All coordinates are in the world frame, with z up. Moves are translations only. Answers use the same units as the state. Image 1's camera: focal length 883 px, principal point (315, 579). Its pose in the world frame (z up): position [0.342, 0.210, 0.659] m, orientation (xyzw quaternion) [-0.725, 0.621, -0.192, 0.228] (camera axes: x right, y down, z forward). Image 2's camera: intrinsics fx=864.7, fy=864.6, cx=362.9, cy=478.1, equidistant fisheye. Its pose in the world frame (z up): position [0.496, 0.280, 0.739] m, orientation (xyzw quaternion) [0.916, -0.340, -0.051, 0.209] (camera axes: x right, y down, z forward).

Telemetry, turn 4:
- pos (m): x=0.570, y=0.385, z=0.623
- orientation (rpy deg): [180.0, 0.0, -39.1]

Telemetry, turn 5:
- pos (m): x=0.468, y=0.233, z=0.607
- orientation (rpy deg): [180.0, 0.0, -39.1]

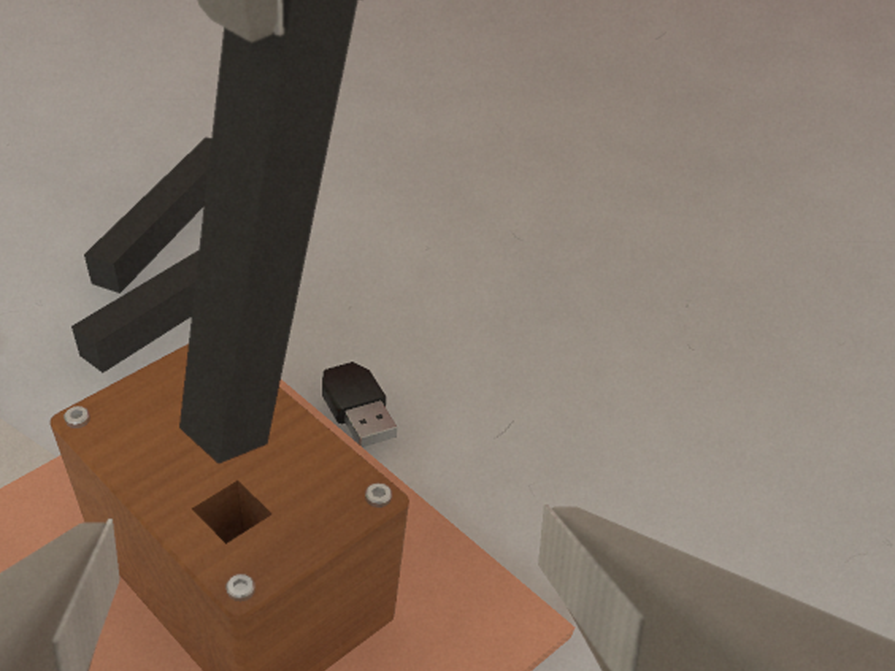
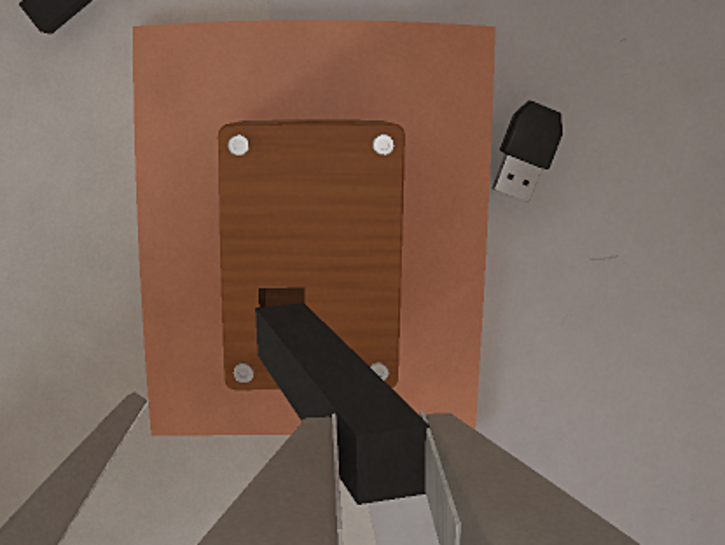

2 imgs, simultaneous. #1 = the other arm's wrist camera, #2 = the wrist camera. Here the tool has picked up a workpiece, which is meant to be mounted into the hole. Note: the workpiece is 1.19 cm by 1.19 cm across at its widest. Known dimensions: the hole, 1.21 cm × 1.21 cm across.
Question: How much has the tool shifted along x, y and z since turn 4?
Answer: x=-0.102, y=-0.152, z=-0.016
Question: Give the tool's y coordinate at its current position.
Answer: 0.233
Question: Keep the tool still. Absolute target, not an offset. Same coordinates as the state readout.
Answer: x=0.468, y=0.233, z=0.607
